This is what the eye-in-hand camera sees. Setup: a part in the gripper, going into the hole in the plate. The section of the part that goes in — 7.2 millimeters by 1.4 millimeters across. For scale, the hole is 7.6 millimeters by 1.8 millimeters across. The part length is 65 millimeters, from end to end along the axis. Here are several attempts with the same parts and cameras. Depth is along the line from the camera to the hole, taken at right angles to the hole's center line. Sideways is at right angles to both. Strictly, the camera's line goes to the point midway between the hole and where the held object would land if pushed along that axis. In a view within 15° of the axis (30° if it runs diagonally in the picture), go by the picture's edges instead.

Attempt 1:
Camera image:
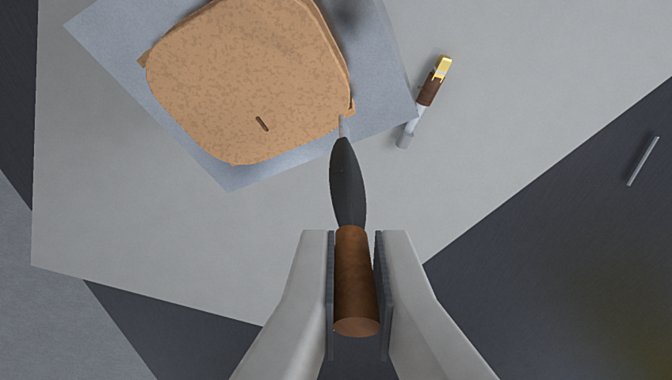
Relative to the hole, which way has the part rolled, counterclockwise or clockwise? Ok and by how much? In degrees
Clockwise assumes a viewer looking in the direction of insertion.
clockwise, 4 deg
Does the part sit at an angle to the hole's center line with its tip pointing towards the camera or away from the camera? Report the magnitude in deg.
towards, 6 deg
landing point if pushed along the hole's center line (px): (343, 90)
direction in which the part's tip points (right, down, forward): [-0.03, -0.76, 0.65]

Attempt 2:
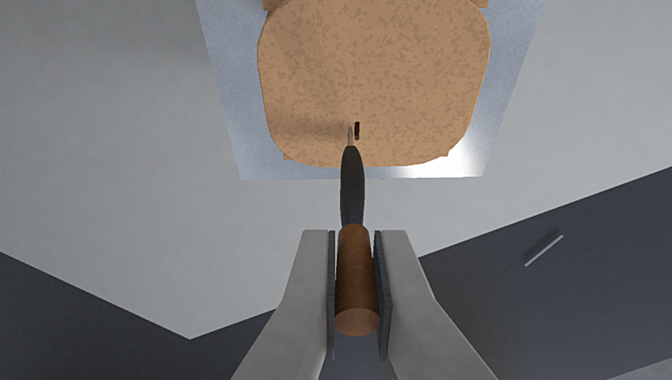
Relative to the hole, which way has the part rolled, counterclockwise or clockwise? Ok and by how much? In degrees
0 deg
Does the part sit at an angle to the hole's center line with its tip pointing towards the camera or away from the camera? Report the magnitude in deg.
0 deg
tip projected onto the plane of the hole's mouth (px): (349, 132)
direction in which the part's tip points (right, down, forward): [0.01, -0.69, 0.72]

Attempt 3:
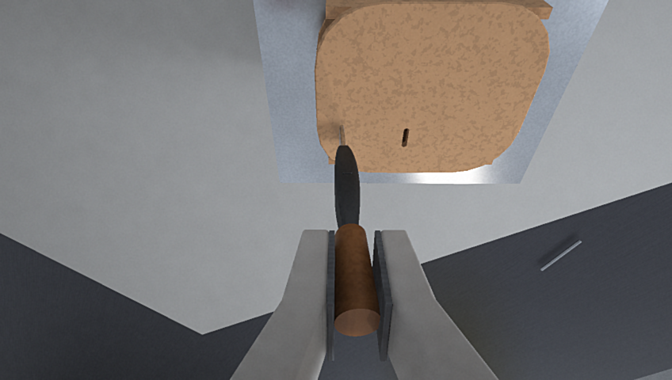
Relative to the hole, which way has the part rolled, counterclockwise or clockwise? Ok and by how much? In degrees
0 deg
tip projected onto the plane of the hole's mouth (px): (341, 132)
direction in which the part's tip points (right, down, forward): [-0.04, -0.69, 0.72]

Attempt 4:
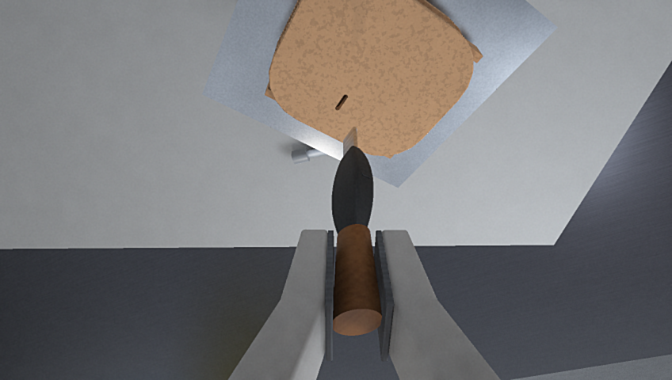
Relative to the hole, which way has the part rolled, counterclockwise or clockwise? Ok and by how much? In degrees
counterclockwise, 1 deg
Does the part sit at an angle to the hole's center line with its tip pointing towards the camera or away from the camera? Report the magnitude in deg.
0 deg
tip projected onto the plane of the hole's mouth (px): (348, 99)
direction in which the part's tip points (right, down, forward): [0.01, -0.69, 0.72]

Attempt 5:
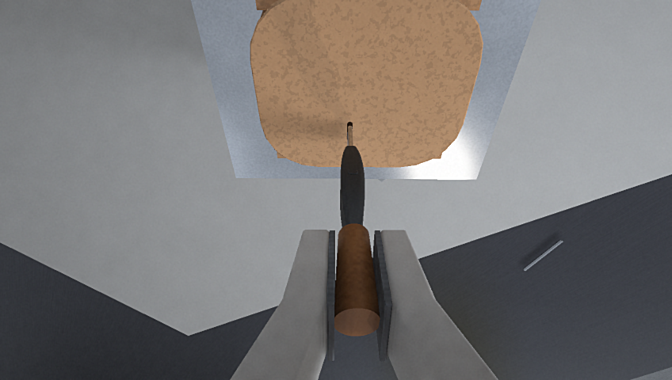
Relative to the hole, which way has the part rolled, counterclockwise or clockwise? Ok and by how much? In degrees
0 deg
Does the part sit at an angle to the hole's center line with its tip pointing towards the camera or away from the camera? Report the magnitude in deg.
0 deg
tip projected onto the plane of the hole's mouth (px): (349, 131)
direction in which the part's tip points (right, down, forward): [0.01, -0.69, 0.72]

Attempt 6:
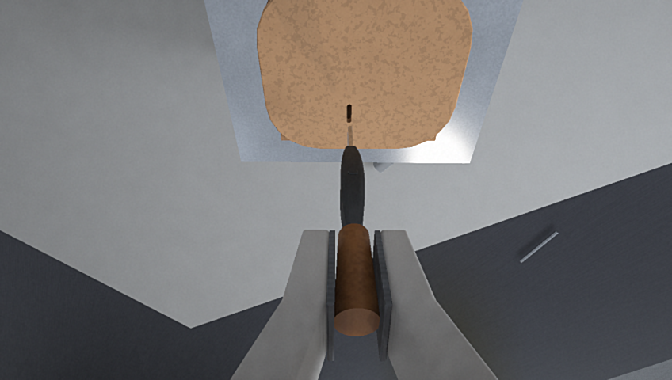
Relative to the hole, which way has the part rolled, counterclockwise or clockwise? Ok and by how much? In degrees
0 deg
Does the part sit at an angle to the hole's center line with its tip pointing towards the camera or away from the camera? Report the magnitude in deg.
0 deg
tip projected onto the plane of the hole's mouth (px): (349, 113)
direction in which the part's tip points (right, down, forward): [0.01, -0.69, 0.72]

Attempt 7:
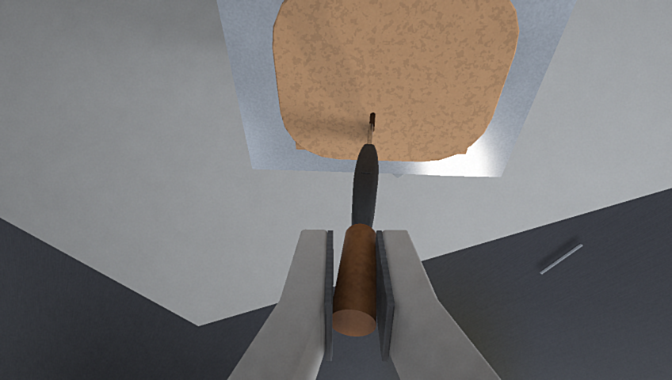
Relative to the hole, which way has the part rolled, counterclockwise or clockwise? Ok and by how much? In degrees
0 deg
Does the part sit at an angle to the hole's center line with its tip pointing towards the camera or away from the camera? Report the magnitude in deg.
towards, 1 deg
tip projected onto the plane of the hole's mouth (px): (370, 131)
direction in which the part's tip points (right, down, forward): [0.12, -0.70, 0.70]

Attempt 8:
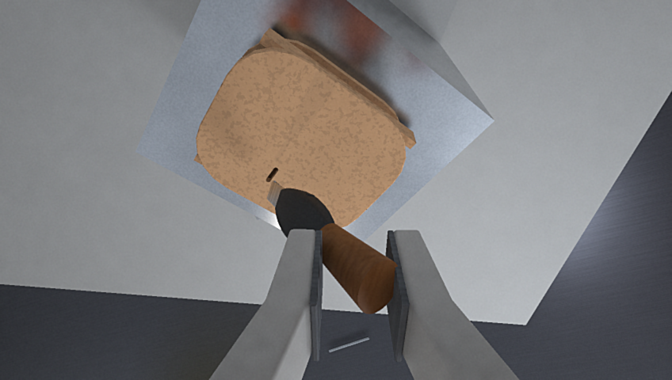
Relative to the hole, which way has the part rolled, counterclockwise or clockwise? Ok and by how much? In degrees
counterclockwise, 10 deg
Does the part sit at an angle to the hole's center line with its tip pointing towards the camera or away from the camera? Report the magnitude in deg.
away, 27 deg
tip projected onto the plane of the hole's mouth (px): (275, 176)
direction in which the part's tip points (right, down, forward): [-0.47, -0.29, 0.83]
